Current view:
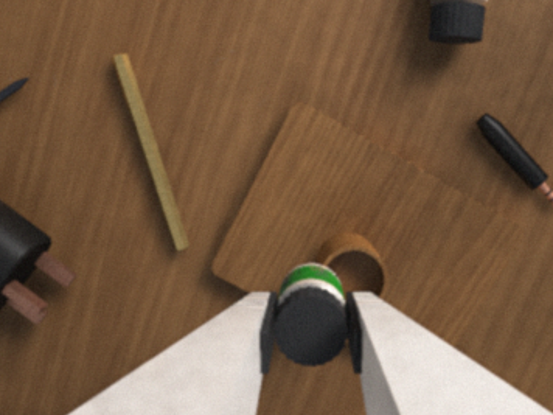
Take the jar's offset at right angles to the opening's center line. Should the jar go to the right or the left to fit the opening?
It should go to the right.
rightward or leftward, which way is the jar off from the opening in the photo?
leftward
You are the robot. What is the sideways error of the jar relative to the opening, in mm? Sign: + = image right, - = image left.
-16.8 mm
